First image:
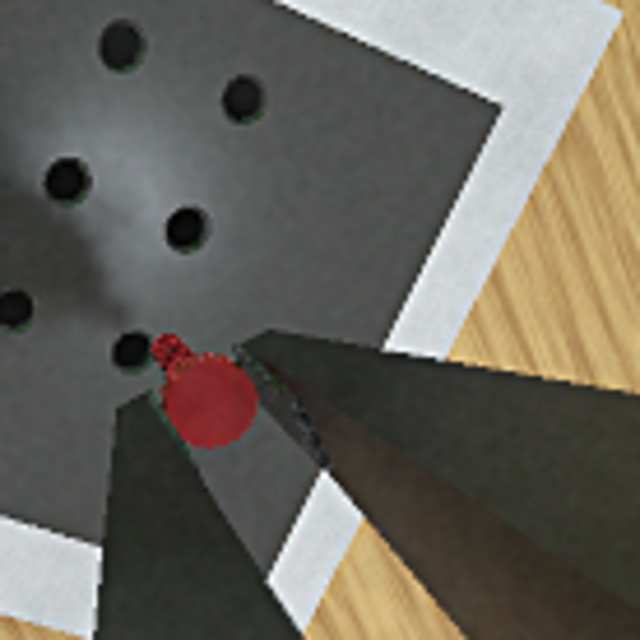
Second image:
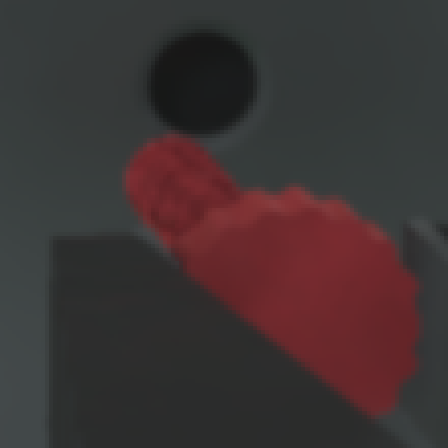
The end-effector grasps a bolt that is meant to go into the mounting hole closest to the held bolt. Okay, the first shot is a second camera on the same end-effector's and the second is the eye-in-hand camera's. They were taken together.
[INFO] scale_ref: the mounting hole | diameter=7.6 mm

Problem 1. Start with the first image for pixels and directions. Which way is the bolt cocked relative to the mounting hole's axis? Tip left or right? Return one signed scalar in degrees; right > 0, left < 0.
8
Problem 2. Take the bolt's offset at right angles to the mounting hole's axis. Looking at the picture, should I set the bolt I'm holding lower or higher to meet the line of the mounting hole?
lower
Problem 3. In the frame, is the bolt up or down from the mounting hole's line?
It's up from the line in the frame.
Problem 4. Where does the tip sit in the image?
[167, 348]
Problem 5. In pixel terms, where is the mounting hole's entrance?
[133, 352]
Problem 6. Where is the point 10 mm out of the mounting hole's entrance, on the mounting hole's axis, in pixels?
[149, 366]
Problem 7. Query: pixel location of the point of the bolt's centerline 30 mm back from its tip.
[205, 396]
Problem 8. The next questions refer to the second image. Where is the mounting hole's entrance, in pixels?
[203, 86]
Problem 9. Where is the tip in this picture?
[169, 179]
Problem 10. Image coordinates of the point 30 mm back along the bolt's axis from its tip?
[273, 311]
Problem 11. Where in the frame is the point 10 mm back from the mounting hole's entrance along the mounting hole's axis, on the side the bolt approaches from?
[217, 107]
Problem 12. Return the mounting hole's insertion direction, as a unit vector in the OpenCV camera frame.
[0.12, -0.22, 0.97]
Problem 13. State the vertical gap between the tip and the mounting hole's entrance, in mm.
15.8 mm
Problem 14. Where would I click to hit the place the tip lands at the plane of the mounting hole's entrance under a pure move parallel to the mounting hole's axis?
[152, 142]
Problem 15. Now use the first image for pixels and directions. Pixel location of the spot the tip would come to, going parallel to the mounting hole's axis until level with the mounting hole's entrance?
[140, 327]
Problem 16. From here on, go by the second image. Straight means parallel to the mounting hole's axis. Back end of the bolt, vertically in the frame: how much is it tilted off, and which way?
5°, down
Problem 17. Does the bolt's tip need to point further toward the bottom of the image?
Yes
